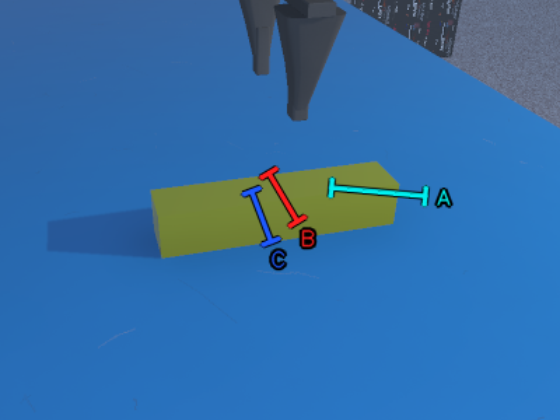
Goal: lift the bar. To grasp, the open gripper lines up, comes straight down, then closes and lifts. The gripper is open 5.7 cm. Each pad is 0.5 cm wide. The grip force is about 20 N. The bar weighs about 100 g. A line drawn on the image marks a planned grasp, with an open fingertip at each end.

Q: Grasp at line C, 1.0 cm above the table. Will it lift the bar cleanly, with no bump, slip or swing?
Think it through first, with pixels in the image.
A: Open fingertips: [251, 191] and [271, 241]
Way in: clear.
The fingers overlap it by 1.8 cm from their tips.
Width at the pads: 3.0 cm
Once gripped, the pads press on it about 5° from head-on.
Weight: about 100 g
Center of mass: [274, 207], 0.8 cm horizontally from the middle of where it's gripped
The pads can hold that.
Answer: Yes
